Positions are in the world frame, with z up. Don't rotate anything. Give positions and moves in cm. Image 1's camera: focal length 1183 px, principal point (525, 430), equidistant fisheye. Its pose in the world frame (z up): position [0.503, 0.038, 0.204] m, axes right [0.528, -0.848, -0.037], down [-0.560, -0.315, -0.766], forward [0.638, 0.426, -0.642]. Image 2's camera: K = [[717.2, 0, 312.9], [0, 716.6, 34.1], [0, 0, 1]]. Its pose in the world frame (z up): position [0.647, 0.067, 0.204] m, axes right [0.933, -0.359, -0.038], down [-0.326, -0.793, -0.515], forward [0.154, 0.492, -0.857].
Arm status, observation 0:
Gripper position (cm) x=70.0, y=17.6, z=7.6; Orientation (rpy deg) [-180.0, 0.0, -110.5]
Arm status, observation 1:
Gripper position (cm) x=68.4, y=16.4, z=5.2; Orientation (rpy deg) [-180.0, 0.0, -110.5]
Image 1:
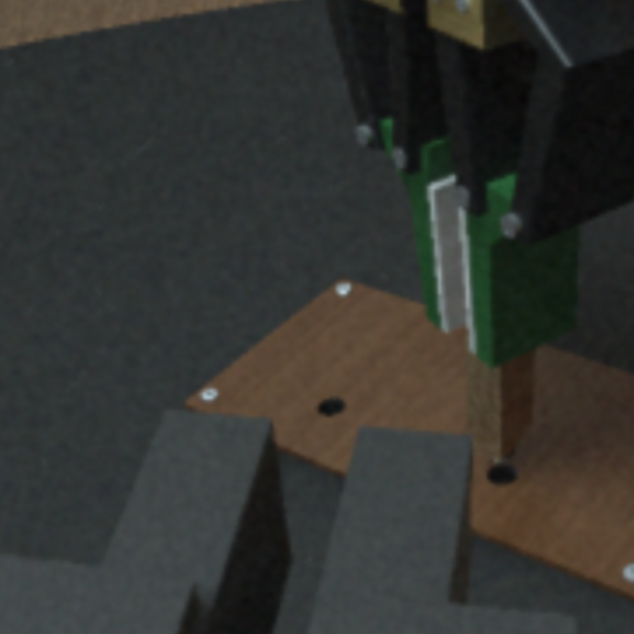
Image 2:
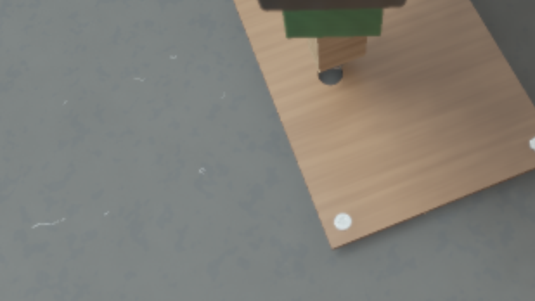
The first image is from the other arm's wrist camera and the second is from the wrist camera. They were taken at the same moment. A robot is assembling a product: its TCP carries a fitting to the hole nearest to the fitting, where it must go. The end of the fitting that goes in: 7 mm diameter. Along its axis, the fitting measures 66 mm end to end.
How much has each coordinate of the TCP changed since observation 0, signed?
x=-1.6, y=-1.2, z=-2.4
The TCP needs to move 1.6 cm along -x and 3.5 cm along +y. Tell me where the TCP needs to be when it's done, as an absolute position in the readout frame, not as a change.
x=66.8, y=19.9, z=5.2
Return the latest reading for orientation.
[-180.0, 0.0, -110.5]
